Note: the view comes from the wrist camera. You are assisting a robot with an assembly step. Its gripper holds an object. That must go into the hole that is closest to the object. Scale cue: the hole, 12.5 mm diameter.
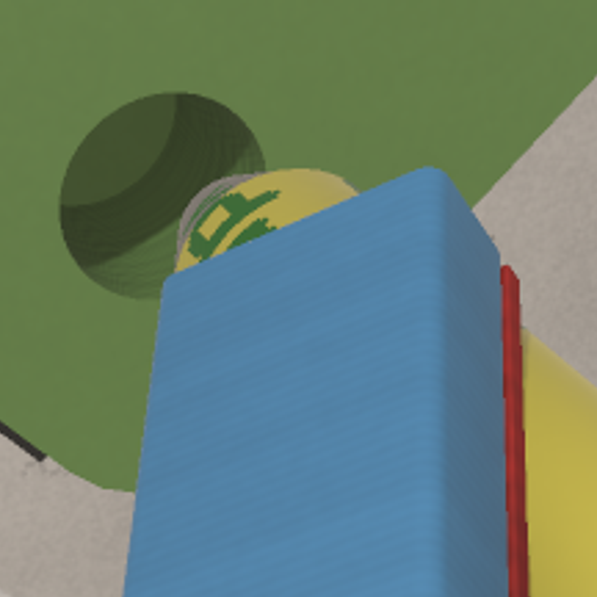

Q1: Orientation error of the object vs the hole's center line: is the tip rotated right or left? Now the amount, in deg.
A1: right, 1°

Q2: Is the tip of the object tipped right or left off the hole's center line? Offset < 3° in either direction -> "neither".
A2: neither

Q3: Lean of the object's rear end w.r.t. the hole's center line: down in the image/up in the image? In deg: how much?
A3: up, 1°

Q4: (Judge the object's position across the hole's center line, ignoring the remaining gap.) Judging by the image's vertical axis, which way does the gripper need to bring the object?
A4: Down

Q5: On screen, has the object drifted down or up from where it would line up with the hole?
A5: Up
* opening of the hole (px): [165, 198]
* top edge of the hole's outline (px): [157, 93]
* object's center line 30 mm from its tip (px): [482, 476]
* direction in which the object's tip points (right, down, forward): [-0.44, -0.47, 0.77]
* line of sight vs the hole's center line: 30°
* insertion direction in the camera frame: [-0.45, -0.48, 0.75]
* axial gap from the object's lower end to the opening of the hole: 7.5 mm
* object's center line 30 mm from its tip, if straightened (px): [488, 487]
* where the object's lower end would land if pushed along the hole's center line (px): [183, 181]
